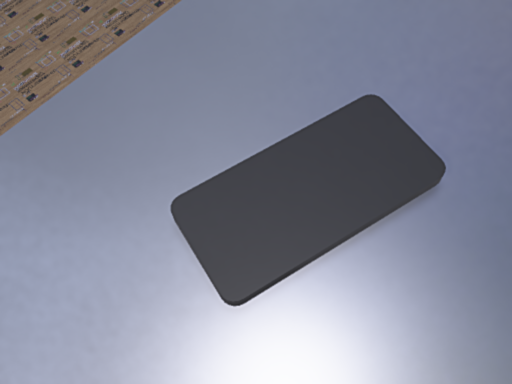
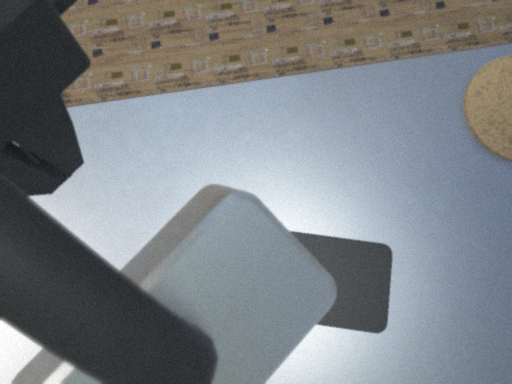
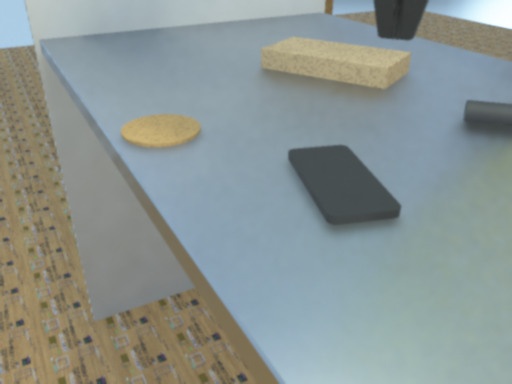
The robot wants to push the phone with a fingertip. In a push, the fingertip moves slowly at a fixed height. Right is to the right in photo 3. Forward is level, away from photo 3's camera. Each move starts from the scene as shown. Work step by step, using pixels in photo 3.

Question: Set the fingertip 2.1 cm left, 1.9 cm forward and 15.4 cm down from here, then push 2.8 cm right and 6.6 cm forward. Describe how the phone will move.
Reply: Center of mass: [338, 179]
Path: [332, 244] to [354, 200]
Looking along the push, its line passes 2.3 cm right of the center of mass.
Pushing on the right turns it counterclockwise.
Answer: It slides, and turns counterclockwise by about 5° (seen from above).

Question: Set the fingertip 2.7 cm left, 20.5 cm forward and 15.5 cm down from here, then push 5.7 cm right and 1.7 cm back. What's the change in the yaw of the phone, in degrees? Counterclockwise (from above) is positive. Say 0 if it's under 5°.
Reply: Center of mass: [338, 179]
Path: [303, 144] to [359, 150]
Looking along the push, its line passes 7.1 cm left of the center of mass.
Pushing on the left turns it clockwise.
Answer: -19

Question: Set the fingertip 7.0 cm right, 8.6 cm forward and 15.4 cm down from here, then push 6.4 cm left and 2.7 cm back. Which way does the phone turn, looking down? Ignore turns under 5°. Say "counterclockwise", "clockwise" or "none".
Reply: Center of mass: [338, 179]
Path: [427, 199] to [359, 216]
Looking along the push, its line passes 6.2 cm left of the center of mass.
Pushing on the left turns it clockwise.
Answer: clockwise

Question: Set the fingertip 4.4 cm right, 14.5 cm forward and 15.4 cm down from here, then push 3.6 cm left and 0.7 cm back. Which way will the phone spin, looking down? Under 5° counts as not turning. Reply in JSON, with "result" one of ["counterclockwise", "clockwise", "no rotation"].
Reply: Center of mass: [338, 179]
Path: [381, 168] to [346, 172]
Looking along the push, its line passes 1.2 cm right of the center of mass.
Pushing on the right turns it counterclockwise.
Answer: {"result": "counterclockwise"}

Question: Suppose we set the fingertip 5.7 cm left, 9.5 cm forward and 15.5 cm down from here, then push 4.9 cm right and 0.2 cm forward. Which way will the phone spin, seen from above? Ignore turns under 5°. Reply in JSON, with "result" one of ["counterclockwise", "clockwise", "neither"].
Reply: Center of mass: [338, 179]
Path: [280, 194] to [336, 193]
Looking along the push, its line passes 2.6 cm right of the center of mass.
Pushing on the right turns it counterclockwise.
Answer: {"result": "counterclockwise"}
